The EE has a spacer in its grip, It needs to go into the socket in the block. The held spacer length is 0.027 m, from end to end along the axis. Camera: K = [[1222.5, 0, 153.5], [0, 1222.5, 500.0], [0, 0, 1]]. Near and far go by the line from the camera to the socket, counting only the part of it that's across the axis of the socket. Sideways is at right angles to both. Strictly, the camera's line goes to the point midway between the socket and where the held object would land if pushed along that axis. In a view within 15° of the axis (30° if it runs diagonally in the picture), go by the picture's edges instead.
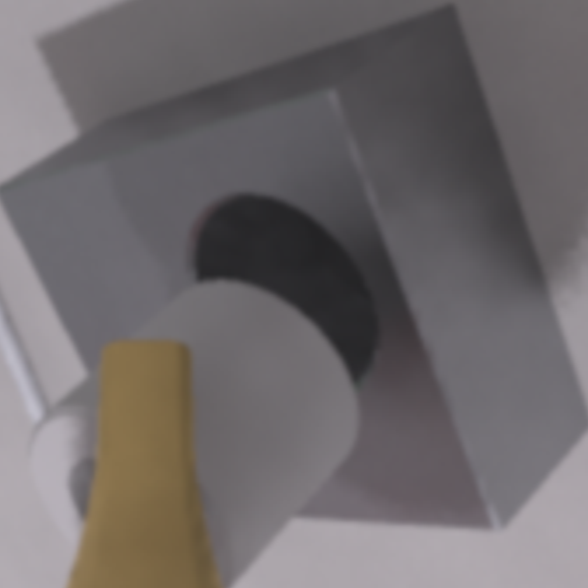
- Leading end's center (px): (256, 382)
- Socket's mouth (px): (277, 303)
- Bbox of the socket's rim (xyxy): [190, 199, 373, 398]
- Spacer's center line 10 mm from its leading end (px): (211, 428)
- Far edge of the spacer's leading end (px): (202, 426)
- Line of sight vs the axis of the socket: 49 degrees
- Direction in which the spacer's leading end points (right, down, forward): [0.59, -0.60, 0.54]
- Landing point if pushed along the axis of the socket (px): (310, 336)
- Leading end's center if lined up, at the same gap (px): (222, 348)
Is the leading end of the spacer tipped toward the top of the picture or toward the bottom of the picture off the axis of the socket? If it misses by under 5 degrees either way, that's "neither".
neither
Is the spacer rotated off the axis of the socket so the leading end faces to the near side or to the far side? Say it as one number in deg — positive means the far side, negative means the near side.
2
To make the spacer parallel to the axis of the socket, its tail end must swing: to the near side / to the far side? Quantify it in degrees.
Far side, 2 degrees
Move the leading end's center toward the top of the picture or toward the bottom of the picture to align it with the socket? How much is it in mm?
Up, 6 mm
